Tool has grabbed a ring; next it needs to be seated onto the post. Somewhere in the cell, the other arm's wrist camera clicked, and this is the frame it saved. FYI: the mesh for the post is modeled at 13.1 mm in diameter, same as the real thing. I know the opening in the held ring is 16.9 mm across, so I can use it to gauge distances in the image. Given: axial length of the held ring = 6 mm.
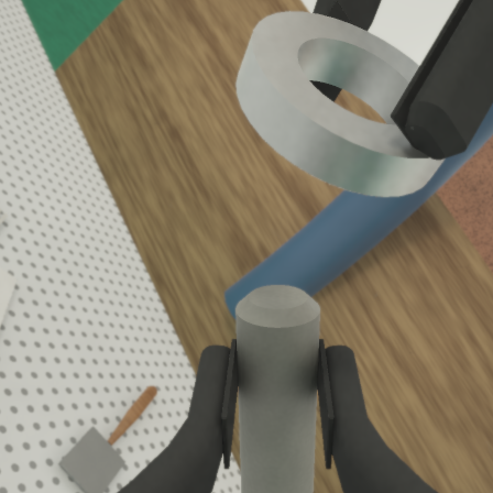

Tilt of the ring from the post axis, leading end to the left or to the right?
left

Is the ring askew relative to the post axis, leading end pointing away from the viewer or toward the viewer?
away

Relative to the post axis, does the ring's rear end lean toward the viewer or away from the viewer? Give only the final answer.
toward

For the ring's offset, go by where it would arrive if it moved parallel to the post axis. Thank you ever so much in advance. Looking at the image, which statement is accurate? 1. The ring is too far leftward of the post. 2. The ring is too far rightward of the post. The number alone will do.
2

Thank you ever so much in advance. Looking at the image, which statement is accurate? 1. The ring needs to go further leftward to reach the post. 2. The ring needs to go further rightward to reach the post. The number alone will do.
1

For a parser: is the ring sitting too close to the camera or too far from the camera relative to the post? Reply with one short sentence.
It is too close to the camera.

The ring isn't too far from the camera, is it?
No, it isn't.

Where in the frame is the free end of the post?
(278, 296)

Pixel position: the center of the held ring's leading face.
(338, 120)

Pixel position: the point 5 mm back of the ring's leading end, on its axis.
(355, 88)

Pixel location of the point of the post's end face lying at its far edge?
(279, 284)

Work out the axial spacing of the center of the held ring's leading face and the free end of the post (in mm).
26

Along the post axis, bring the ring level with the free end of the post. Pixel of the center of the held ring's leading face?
(330, 300)
